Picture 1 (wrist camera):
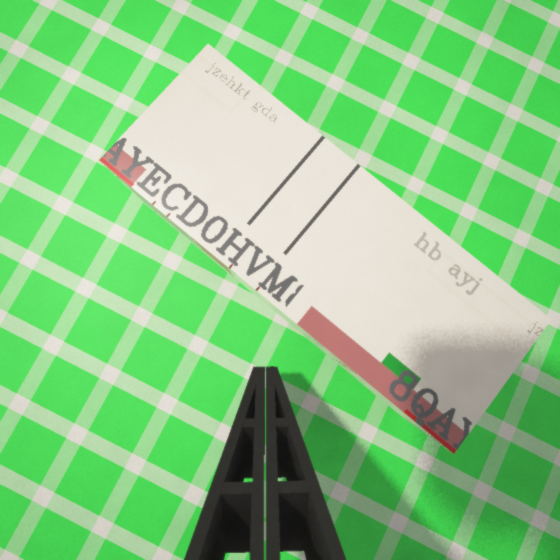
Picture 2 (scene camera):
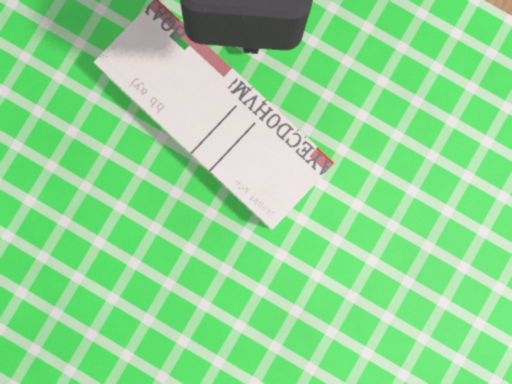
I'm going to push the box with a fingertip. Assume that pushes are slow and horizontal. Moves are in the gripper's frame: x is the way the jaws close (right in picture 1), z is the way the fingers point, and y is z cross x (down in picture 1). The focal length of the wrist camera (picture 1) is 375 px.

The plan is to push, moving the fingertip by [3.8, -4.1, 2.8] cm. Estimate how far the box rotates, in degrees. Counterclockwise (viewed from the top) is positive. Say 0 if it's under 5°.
45
